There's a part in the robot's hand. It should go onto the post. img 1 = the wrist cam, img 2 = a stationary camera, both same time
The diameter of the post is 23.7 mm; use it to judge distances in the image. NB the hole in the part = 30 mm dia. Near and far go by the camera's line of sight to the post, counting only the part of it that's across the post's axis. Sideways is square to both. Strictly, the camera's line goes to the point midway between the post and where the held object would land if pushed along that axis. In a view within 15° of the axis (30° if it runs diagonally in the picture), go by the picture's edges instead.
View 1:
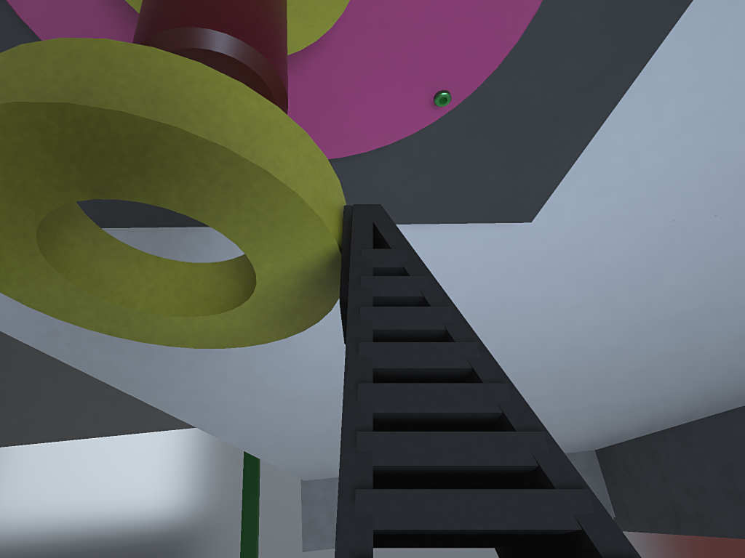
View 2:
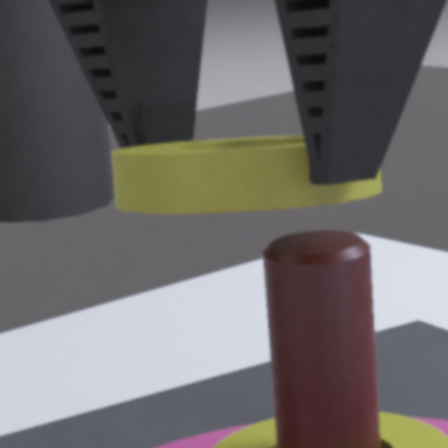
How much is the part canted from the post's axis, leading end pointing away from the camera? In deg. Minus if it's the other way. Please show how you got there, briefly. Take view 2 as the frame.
Leading end at (248, 199)
10 mm back along its center line: (245, 152)
If it were straight, that would be at (244, 152)
The difference has a component of 1.2 px away from the camera
At about 0.91 px/mm, that's 1.2 / 0.91 = 1.3 mm
Its rear end leans asin(1.3 / 10) = 7° that way, so its leading end points toward the camera
So: -7
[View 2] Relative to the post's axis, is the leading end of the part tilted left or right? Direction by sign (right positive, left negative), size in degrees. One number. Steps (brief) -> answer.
Leading end at (248, 199)
10 mm back along its center line: (245, 152)
If it were straight, that would be at (244, 152)
The difference has a component of 0.7 px right
At about 4.71 px/mm, that's 0.7 / 4.71 = 0.1 mm
Its rear end leans asin(0.1 / 10) = 1° that way, so its leading end points left
So: -1
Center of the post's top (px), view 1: (210, 108)
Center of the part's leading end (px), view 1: (173, 209)
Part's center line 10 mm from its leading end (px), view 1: (157, 259)
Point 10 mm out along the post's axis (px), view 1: (205, 156)
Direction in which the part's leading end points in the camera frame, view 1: [0.00, -0.83, 0.55]
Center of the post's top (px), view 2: (316, 241)
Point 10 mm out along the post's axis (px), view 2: (313, 196)
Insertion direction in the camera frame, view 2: [0.08, 0.94, 0.32]
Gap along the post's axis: 10.5 mm
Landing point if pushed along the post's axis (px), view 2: (252, 246)
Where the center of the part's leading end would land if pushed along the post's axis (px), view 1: (179, 161)
